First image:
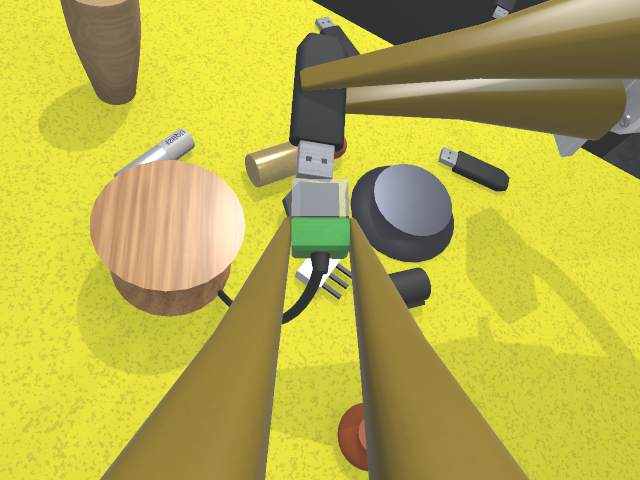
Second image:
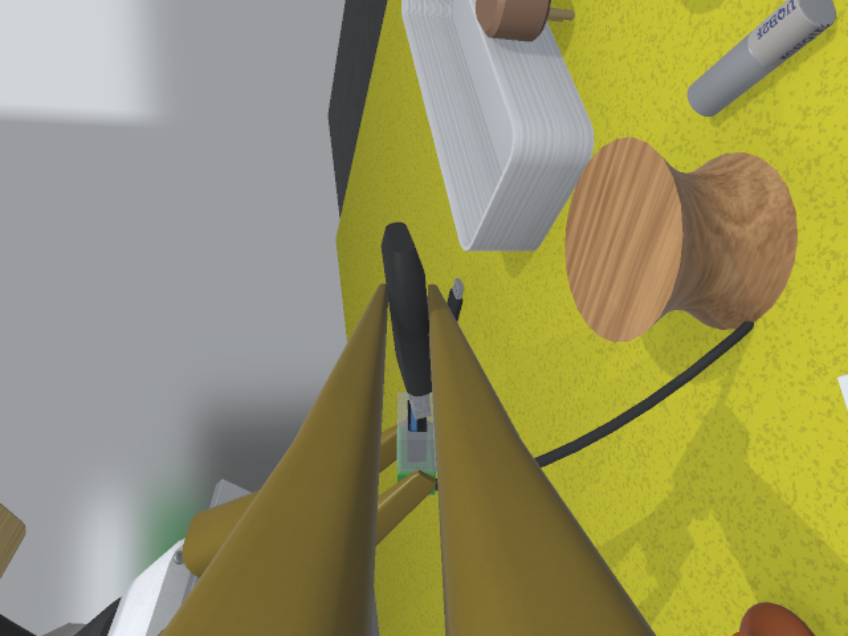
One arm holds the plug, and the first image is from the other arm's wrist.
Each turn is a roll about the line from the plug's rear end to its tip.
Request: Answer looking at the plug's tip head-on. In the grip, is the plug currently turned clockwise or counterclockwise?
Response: Clockwise
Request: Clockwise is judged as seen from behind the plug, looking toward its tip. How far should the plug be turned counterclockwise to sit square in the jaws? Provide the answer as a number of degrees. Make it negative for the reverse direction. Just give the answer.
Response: -13
